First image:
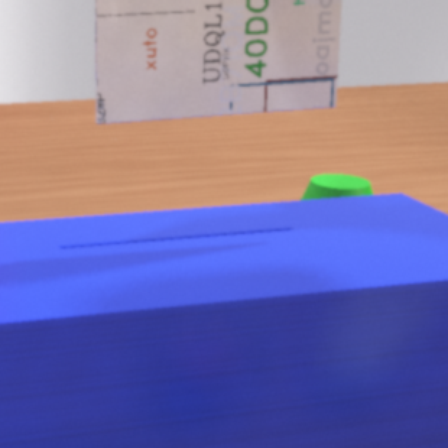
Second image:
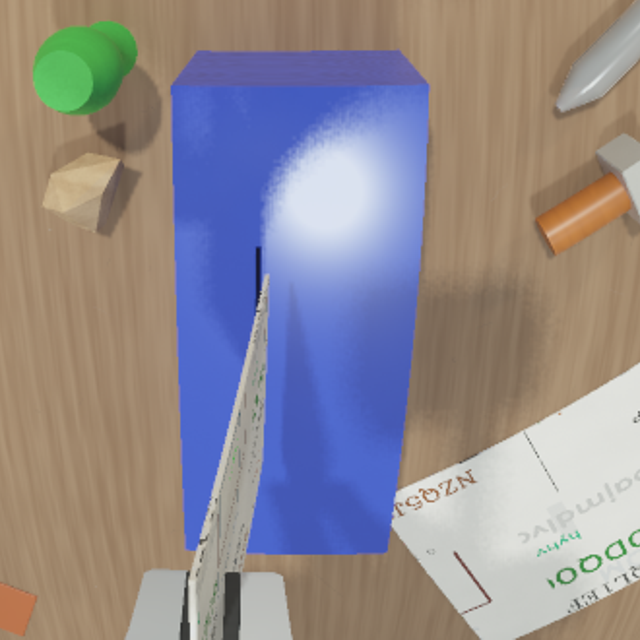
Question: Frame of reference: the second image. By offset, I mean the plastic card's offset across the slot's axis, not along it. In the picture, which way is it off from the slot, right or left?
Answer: right
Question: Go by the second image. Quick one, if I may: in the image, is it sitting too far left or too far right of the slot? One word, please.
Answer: right
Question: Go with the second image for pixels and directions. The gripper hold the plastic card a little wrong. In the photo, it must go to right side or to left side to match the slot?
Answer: Left side
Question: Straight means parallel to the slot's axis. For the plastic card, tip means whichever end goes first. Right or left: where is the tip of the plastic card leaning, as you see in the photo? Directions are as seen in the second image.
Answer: right
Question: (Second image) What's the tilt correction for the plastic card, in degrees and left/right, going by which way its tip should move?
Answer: 3° left
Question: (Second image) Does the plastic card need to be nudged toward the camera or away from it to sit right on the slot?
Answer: Away from it
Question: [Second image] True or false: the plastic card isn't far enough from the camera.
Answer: True
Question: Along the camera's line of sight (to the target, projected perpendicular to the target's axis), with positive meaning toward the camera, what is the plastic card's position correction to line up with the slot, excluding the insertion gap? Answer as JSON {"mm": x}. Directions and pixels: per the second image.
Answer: {"mm": -6.2}
